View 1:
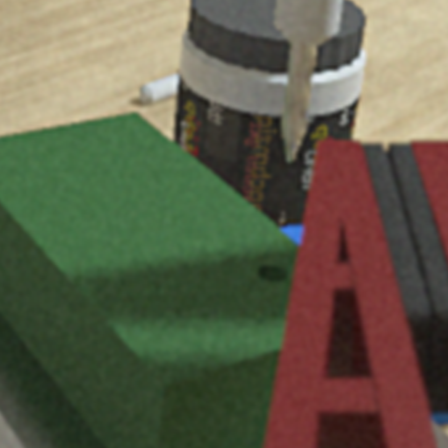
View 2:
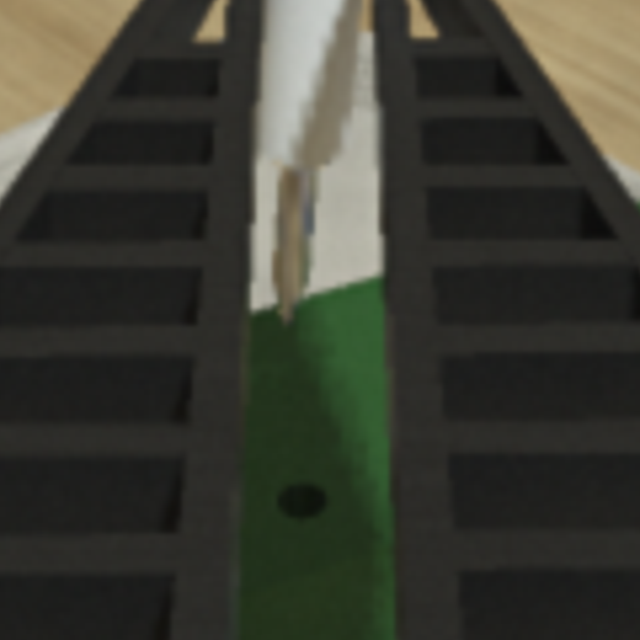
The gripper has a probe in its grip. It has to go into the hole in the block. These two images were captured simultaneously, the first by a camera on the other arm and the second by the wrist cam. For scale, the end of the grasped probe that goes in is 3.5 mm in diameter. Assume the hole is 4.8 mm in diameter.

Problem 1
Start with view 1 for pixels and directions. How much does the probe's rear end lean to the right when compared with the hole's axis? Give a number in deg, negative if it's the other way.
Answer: -1

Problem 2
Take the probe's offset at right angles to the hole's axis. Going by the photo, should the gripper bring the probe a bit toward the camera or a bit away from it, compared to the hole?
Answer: A bit away from the camera, 1.4 mm.

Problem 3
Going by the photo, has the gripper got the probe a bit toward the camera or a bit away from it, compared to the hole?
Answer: A bit toward the camera, 1.4 mm.

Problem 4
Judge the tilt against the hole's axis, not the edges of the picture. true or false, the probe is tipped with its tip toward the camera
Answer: true
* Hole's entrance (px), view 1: x=272, y=273
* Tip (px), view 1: x=289, y=160
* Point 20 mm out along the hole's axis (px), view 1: x=288, y=154
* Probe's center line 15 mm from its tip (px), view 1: x=302, y=60
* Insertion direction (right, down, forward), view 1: [-0.09, 0.91, 0.41]
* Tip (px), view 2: x=286, y=325
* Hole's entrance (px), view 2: x=302, y=500
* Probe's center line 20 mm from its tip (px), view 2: x=301, y=138
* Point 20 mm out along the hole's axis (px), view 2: x=302, y=323
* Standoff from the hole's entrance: 0.0198 m
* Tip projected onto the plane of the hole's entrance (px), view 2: x=287, y=500
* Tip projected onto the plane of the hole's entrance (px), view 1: x=273, y=278
